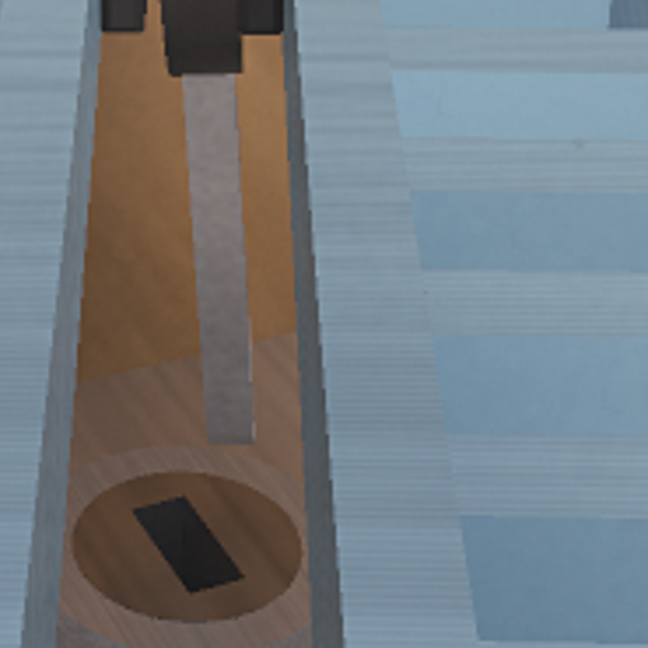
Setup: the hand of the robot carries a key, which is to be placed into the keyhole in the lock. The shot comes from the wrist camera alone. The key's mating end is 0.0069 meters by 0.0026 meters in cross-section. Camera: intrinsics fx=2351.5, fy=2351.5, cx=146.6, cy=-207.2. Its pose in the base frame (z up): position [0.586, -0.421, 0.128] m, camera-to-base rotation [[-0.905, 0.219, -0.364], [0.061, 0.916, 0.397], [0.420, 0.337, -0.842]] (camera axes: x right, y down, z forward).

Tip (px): (232,431)
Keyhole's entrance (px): (187,544)
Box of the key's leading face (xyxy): [209, 417, 255, 445]
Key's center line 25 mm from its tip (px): (210,74)
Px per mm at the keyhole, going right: 17.9
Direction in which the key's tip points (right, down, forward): [0.06, 0.88, 0.48]
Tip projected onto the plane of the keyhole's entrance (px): (228,487)

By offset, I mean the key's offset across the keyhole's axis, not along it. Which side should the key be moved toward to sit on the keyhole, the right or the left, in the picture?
left

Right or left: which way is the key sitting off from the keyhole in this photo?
right

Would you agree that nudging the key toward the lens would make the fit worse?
No

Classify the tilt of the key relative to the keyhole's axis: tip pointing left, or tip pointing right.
Right

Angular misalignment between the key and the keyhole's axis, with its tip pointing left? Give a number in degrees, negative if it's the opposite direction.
-5

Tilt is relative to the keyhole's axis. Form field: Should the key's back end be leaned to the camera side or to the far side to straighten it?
The back end should be leaned 8° to the far side.

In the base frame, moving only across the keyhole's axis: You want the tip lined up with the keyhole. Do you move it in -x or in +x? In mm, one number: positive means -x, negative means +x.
-4.4

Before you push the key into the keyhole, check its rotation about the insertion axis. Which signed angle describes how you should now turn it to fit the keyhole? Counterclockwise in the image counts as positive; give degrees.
+26°

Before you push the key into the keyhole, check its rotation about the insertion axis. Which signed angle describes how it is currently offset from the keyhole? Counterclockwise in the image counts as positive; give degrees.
-26°

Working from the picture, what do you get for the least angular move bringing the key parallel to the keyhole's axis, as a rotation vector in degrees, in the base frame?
[5, -1, -9]

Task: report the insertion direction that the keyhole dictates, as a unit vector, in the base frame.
[0.11, 0.99, 0.00]
